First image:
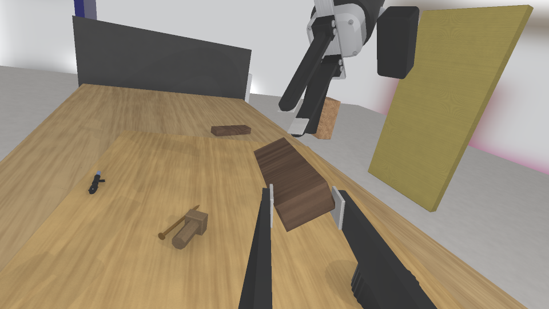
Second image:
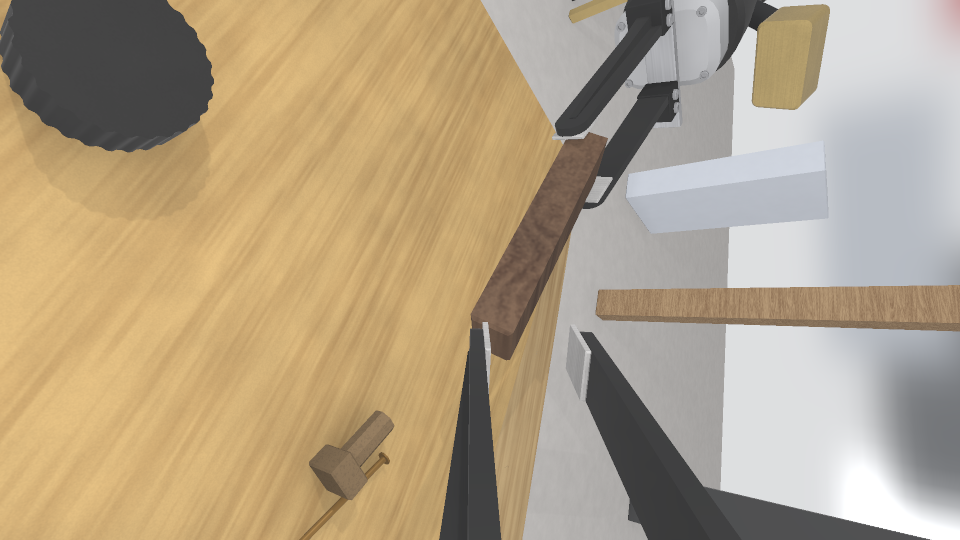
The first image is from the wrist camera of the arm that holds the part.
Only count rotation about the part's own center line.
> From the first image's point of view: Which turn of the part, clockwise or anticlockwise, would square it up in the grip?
Clockwise

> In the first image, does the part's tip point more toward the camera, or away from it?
Away

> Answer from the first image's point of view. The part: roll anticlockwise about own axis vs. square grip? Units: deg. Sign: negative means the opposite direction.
26

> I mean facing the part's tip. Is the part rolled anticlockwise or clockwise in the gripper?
Clockwise
